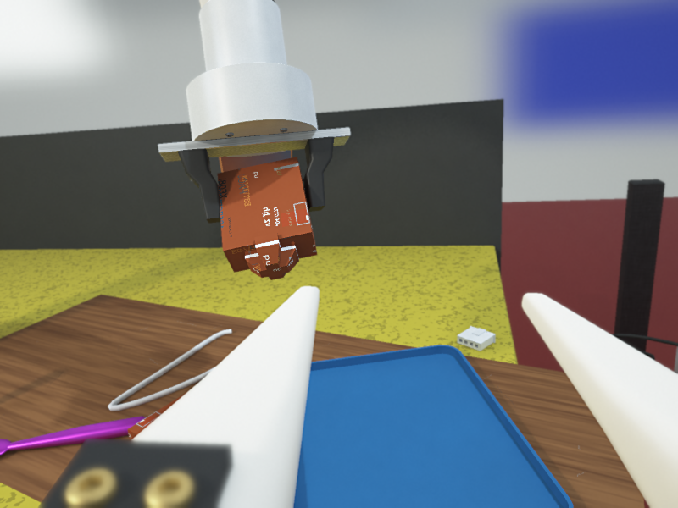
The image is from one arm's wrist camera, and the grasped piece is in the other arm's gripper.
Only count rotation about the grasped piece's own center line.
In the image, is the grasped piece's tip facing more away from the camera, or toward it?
toward

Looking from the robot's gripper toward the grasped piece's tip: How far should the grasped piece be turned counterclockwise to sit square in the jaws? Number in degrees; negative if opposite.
10
